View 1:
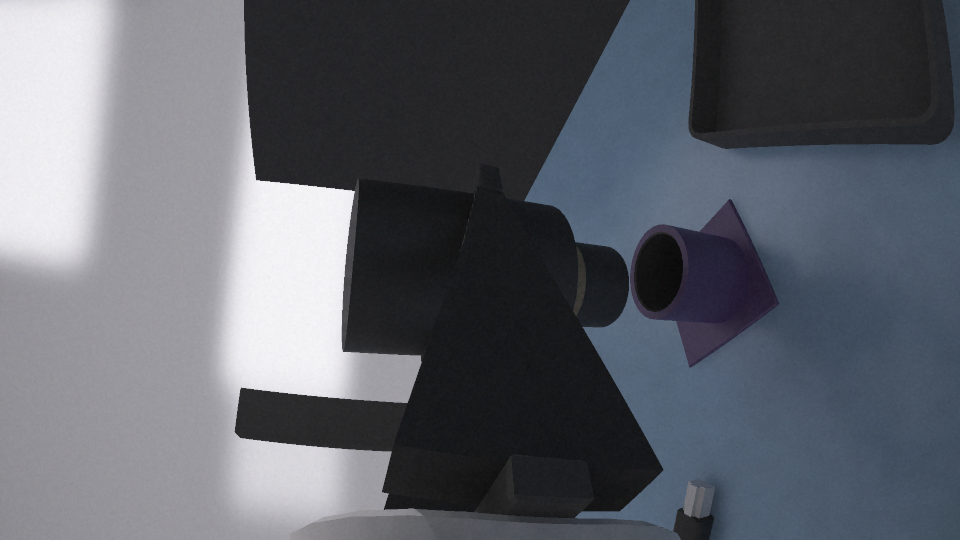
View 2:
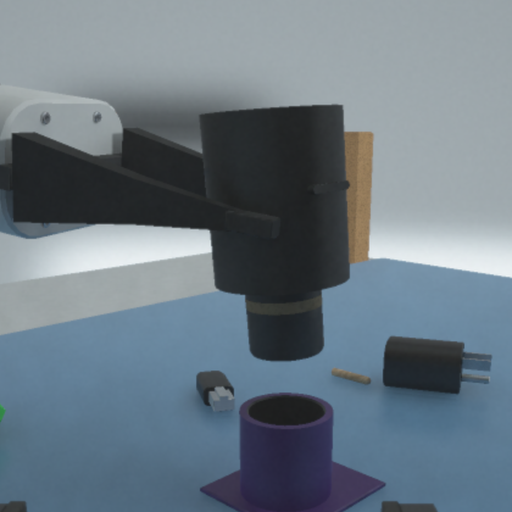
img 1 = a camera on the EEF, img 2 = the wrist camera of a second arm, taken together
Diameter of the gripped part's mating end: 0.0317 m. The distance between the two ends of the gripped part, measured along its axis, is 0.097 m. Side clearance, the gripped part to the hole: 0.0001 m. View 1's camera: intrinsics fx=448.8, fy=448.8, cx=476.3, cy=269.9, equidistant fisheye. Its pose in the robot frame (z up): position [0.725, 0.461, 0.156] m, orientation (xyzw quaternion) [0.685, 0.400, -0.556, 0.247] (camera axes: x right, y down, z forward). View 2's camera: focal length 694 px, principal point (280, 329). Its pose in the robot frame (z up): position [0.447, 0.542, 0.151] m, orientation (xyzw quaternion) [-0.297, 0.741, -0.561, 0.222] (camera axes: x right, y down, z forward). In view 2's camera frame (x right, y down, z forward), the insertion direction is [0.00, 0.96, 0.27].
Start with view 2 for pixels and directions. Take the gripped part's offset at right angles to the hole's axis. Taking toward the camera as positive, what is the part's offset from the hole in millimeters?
-8.8 mm

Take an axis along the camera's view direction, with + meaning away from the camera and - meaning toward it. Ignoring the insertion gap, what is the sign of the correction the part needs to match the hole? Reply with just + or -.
-

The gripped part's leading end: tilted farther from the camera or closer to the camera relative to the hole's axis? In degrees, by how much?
0°

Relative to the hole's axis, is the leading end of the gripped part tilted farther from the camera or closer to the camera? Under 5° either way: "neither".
neither

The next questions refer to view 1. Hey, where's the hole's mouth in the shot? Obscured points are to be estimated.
(656, 271)

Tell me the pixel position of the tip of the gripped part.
(605, 287)

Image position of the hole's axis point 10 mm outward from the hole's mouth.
(637, 269)

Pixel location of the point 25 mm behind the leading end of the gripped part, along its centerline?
(550, 282)

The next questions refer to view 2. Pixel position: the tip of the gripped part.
(287, 350)

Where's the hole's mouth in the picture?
(286, 409)

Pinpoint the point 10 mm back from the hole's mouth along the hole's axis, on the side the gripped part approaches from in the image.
(286, 387)

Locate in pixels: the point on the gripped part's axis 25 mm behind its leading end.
(283, 292)

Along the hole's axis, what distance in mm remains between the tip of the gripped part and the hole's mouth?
23.4 mm

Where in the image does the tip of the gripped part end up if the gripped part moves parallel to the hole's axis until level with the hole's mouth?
(286, 401)

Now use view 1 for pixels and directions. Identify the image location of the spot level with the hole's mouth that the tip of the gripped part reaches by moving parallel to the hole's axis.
(652, 292)

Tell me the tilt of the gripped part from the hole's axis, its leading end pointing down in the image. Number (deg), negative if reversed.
-1
